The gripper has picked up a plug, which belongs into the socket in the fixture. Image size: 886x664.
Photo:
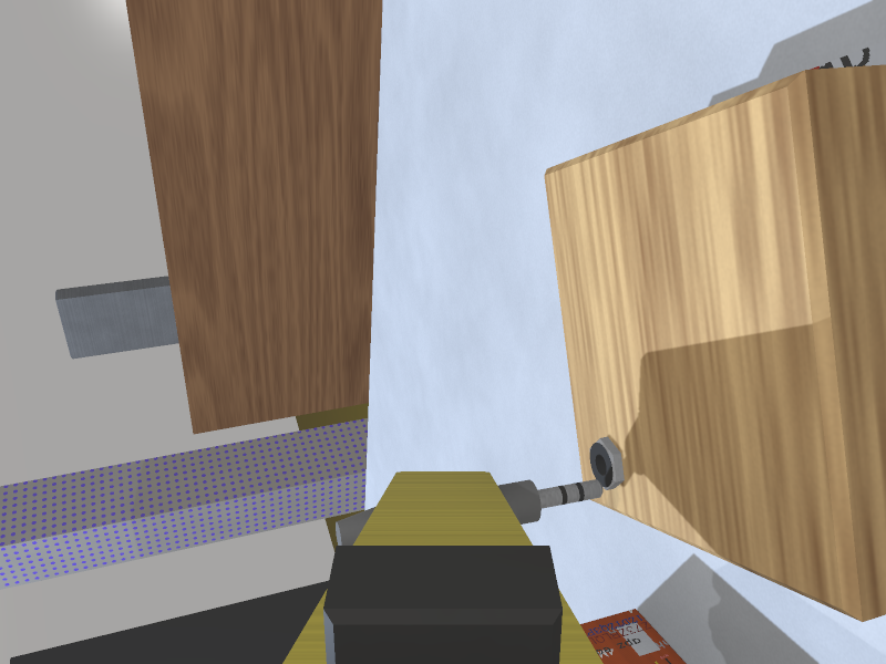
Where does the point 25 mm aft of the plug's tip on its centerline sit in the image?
[476, 510]

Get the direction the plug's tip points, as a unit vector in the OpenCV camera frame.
[0.95, -0.11, 0.30]

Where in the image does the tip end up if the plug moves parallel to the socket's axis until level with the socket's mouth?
[607, 486]

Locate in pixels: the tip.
[599, 488]

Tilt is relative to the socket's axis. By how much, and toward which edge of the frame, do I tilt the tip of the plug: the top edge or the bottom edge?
2° toward the top edge

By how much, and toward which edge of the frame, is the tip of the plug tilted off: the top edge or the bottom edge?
2° toward the bottom edge

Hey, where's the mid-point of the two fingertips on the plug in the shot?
[443, 501]

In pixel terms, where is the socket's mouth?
[601, 464]

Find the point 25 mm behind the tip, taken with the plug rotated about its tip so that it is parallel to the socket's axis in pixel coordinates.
[477, 516]

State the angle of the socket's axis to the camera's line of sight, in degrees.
64

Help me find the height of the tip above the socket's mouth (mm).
2

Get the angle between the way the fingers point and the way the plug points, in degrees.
72

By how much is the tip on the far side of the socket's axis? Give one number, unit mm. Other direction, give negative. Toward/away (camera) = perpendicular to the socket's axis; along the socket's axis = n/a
0
